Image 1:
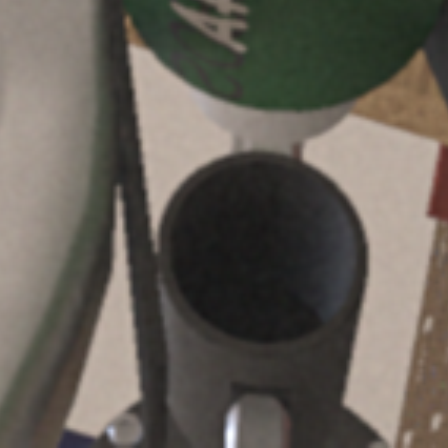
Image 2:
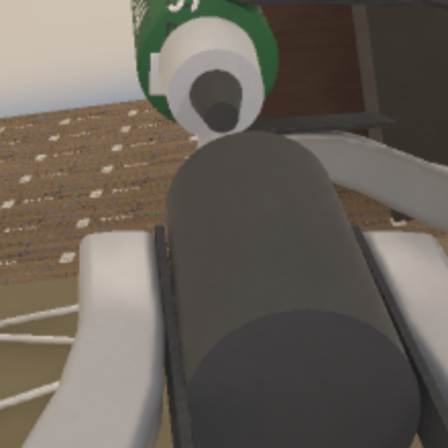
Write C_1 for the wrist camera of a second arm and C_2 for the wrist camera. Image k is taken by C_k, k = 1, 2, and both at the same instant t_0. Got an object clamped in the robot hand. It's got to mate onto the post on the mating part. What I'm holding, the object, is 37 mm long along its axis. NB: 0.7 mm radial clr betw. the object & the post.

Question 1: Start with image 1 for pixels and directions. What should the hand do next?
It's lined up and straight, so push it straight on.
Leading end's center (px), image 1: (261, 249)
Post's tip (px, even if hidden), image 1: (269, 110)
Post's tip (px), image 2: (222, 117)
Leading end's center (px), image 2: (250, 208)
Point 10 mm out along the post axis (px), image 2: (230, 146)
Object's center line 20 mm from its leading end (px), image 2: (274, 302)
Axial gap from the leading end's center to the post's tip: 27.5 mm
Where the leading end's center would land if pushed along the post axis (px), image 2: (225, 117)
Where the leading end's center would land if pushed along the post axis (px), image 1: (269, 115)
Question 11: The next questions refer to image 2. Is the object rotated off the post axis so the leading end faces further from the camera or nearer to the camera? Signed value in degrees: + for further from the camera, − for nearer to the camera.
0
